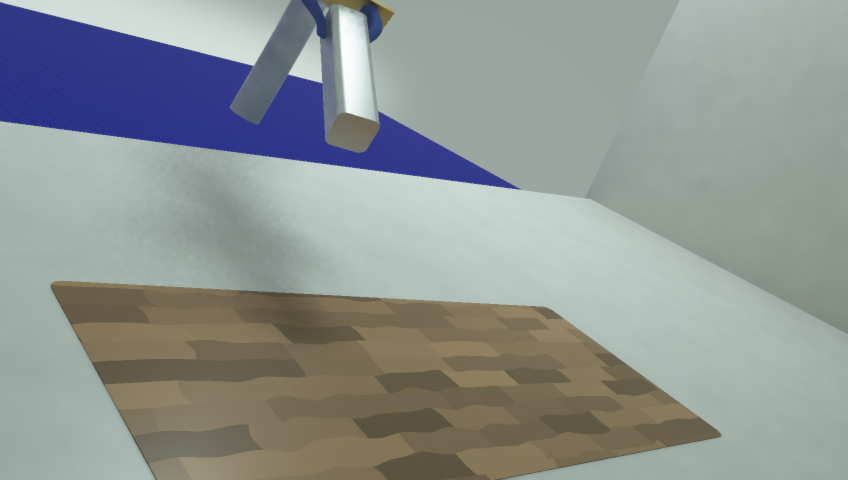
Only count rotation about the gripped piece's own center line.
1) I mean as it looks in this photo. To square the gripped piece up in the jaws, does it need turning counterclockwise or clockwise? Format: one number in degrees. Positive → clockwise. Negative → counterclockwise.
8
